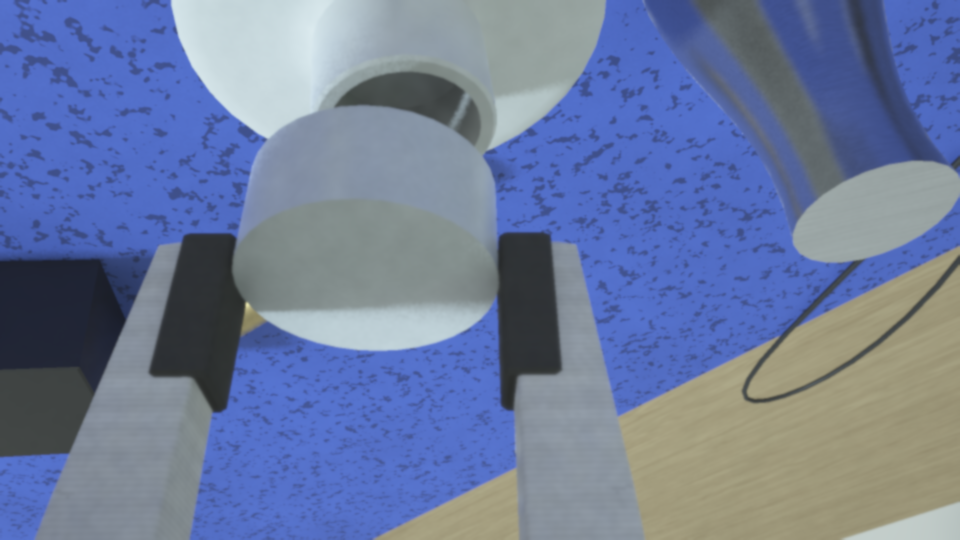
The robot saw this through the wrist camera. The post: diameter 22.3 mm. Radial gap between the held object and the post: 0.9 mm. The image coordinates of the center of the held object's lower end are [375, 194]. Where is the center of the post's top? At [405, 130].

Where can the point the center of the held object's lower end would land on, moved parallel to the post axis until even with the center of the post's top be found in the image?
[372, 140]
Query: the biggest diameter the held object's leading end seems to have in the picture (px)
245 px
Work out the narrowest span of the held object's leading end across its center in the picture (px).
160 px
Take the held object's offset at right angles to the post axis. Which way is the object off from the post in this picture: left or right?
left
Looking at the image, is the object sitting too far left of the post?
Yes
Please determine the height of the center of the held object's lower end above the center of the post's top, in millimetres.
8.4 mm
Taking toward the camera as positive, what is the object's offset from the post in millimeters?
-1.5 mm
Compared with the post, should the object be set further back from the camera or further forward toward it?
Further forward
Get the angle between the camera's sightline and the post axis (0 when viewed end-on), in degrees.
45°
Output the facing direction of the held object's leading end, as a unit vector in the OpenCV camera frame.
[-0.02, -0.81, 0.58]
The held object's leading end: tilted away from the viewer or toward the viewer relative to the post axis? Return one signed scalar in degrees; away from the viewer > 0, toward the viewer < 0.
1
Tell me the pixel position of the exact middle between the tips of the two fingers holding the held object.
[371, 254]
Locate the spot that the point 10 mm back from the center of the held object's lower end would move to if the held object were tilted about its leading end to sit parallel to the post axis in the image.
[378, 265]
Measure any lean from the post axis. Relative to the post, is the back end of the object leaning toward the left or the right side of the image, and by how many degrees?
Toward the left side, 6 degrees
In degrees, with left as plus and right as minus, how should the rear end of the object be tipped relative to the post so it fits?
-6°
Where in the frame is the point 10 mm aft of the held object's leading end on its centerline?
[369, 264]
